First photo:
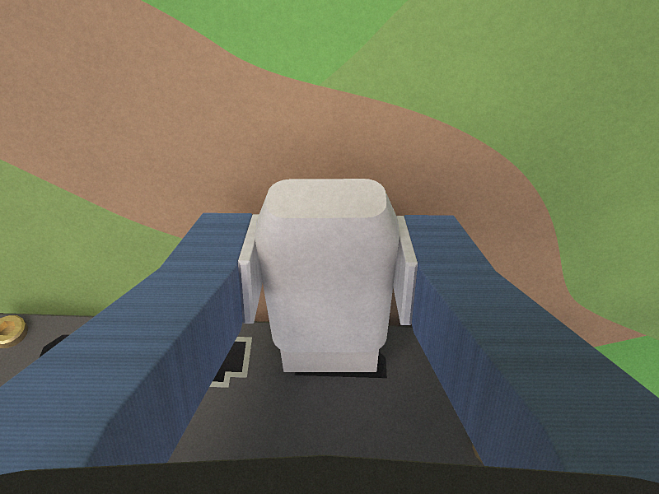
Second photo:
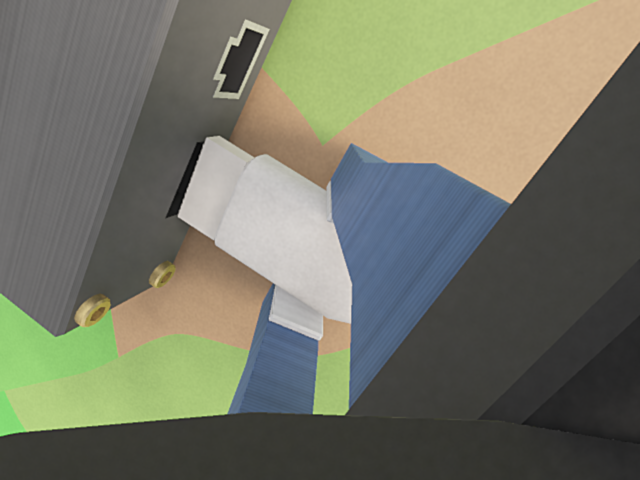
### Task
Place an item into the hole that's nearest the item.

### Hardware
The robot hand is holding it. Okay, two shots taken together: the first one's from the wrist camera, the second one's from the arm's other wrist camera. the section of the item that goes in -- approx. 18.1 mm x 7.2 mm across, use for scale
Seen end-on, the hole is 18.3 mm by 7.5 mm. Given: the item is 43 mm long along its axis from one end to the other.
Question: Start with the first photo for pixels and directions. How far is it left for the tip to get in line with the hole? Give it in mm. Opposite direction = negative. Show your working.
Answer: Tip at [330, 356], hole at [340, 359]
Gap along the axis ≈ 1.8 mm
Pushed straight in, it lands at [329, 360]
Its miss has a component of 10.9 px left
Scale that way ≈ 4.94 px/mm
Offset = 10.9 / 4.94 = 2.2 mm
Answer: -2.2

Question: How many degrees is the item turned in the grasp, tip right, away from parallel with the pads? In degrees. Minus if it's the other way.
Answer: 1

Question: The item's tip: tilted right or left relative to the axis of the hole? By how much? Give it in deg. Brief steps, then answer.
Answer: Tip at [330, 356]
30 mm back along its center line: [327, 259]
If it were straight, that would be at [336, 261]
The difference has a component of 8.7 px left
At about 6.36 px/mm, that's 8.7 / 6.36 = 1.4 mm
Its rear end leans asin(1.4 / 30) = 3° that way, so its tip points right
Answer: 3° right

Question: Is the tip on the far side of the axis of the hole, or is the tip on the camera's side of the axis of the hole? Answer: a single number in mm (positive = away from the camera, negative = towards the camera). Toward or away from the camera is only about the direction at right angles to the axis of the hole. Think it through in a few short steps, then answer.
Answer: The first photo: tip at [330, 356], hole at [340, 359]
The second photo: tip at [201, 175], hole at [191, 179]
Let g be the gap along the axis, d the offset away from the first photo's camera, and s the offset to the right in the first photo
s ≈ -2.2 mm
In the first photo it looks 0.4 mm out along the axis: 0.48 g + 0.88 d + 0.02 s = 0.4
In the second photo it looks 1.1 mm out along the axis: 0.9 g + 0.39 d + 0.17 s = 1.1
Solving: g = 1.9 mm, d = -0.5 mm
Answer: -0.5
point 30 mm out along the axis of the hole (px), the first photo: [349, 267]
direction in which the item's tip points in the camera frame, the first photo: [0.02, 0.67, 0.75]
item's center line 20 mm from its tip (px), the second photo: [282, 227]
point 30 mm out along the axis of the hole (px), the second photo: [308, 262]
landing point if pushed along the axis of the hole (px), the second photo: [194, 170]
